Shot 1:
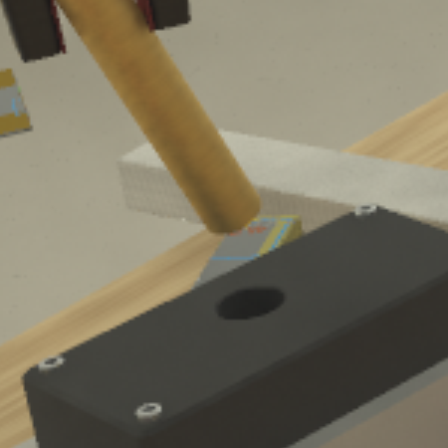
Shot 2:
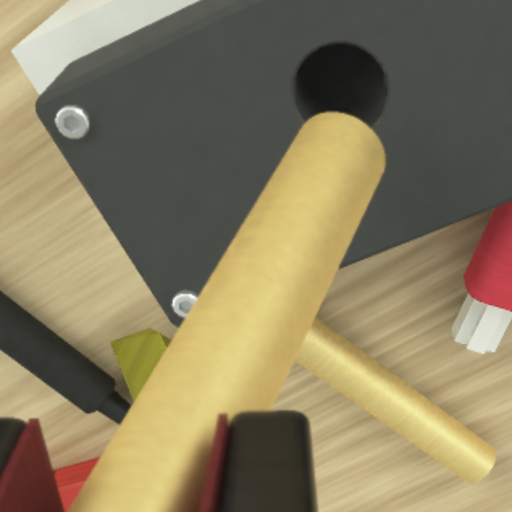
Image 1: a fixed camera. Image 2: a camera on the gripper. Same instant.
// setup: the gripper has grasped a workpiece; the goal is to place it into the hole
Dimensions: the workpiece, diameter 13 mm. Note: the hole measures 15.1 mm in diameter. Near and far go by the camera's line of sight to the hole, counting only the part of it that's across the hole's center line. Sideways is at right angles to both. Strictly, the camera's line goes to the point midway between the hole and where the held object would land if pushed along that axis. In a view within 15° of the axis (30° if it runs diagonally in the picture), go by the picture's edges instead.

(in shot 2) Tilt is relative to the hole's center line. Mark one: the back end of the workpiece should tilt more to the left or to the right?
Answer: right
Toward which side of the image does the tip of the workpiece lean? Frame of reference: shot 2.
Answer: Right
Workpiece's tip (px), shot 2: (340, 153)
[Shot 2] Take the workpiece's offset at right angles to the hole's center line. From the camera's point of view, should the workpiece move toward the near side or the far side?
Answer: Toward the near side.
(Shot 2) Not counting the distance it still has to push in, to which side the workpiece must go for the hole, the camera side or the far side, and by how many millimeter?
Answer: To the camera side, 1.4 mm.
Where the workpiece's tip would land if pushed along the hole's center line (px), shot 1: (251, 304)
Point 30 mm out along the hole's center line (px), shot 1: (226, 183)
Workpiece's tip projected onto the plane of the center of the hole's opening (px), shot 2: (340, 101)
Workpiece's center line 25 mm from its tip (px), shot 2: (279, 268)
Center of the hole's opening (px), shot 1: (250, 302)
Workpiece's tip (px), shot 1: (233, 212)
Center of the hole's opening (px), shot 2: (340, 93)
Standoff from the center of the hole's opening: 23.3 mm
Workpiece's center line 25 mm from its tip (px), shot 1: (184, 137)
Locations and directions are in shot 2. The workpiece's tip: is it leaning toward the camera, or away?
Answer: toward
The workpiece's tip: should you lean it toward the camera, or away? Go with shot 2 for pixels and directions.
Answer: away
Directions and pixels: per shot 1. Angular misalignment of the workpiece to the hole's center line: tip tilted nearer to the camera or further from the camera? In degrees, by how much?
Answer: 16 degrees further
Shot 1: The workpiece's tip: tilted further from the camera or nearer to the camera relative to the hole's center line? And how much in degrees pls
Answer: 16 degrees further
